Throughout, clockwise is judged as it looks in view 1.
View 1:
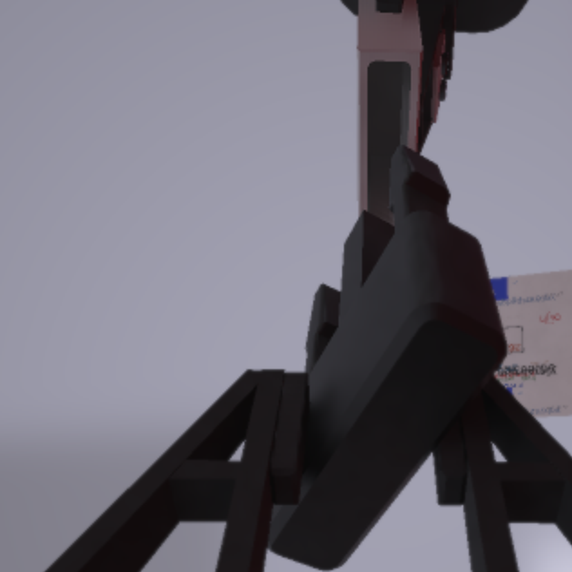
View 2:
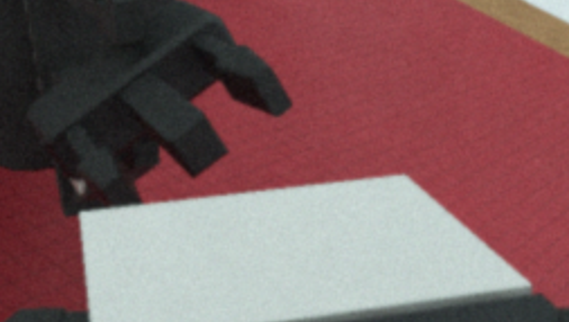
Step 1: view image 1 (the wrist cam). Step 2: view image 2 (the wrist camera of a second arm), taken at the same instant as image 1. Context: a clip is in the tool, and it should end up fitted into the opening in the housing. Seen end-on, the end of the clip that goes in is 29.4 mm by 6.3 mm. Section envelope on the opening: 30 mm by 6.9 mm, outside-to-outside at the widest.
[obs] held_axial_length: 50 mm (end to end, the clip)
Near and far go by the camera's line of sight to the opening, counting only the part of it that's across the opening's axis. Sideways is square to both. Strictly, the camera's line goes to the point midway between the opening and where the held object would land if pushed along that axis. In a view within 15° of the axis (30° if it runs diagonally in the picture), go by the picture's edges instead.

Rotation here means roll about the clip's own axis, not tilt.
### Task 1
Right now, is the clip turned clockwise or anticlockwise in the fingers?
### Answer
clockwise

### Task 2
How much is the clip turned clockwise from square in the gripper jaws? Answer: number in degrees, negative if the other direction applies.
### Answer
28
